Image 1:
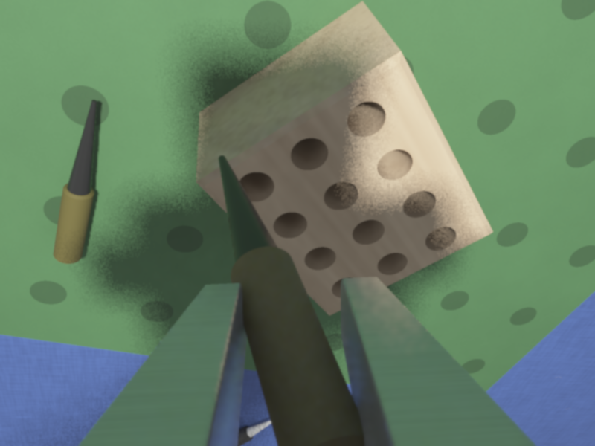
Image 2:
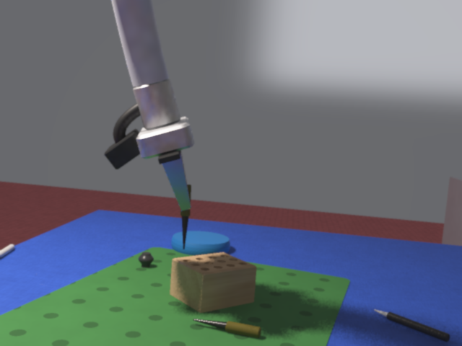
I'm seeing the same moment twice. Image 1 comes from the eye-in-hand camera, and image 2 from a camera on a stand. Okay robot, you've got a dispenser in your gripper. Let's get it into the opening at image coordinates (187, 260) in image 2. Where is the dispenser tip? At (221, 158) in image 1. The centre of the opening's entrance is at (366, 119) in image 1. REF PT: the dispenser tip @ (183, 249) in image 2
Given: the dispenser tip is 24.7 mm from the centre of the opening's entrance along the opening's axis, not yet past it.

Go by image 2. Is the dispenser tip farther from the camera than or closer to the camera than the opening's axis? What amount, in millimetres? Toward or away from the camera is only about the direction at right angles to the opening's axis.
Closer, 40.8 mm
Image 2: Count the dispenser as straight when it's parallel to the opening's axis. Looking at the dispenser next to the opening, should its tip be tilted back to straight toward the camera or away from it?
Its tip should be tilted back away from the camera.
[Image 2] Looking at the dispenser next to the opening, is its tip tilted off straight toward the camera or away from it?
Its tip is tilted off toward the camera.
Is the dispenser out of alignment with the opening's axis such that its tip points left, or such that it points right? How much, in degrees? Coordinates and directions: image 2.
Right, 1.4 degrees
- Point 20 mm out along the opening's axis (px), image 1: (384, 156)
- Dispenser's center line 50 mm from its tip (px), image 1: (278, 316)
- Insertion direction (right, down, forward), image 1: [-0.13, -0.63, 0.77]
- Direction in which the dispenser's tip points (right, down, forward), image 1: [-0.29, -0.59, 0.75]
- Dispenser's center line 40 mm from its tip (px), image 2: (185, 214)
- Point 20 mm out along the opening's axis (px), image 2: (188, 244)
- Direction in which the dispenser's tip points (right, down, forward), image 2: [-0.04, 1.00, -0.06]
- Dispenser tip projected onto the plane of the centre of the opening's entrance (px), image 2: (182, 270)
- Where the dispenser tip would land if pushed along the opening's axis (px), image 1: (220, 109)
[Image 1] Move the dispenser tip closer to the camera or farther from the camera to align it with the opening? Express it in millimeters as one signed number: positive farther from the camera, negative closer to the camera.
14.9
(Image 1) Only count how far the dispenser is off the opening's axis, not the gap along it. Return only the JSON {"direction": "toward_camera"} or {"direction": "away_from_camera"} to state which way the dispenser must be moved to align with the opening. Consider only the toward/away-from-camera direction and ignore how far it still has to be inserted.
{"direction": "away_from_camera"}
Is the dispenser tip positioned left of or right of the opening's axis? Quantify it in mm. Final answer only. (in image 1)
Left, 38.3 mm
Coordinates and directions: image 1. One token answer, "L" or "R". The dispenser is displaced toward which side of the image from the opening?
L
